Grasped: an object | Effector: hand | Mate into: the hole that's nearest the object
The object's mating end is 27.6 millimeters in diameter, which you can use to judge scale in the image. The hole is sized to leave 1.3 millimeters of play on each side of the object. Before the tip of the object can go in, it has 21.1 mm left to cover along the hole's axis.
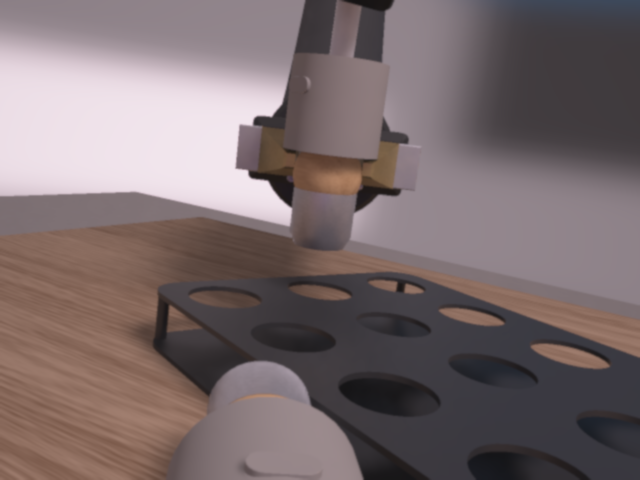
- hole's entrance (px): (319, 289)
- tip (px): (318, 245)
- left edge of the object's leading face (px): (294, 242)
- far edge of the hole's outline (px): (320, 282)
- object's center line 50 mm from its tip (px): (332, 132)
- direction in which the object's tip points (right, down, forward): [-0.12, 0.97, 0.20]
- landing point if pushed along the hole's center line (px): (312, 290)
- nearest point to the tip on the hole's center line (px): (326, 244)
